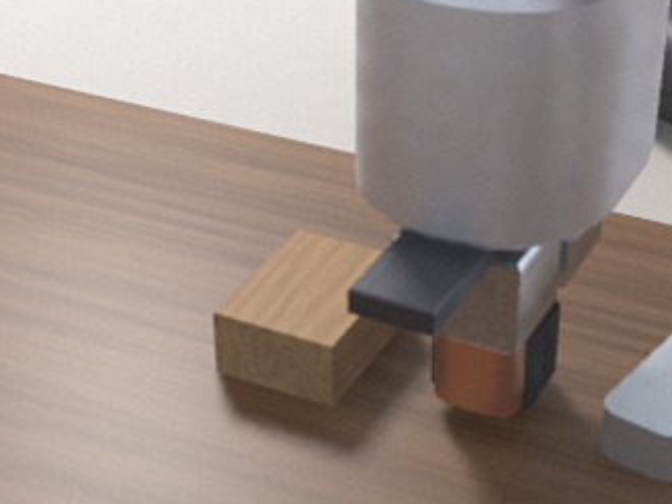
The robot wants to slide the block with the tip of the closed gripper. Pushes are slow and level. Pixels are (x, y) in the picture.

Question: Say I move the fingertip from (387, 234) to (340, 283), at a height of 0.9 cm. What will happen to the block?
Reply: It slides along with almost no turn.
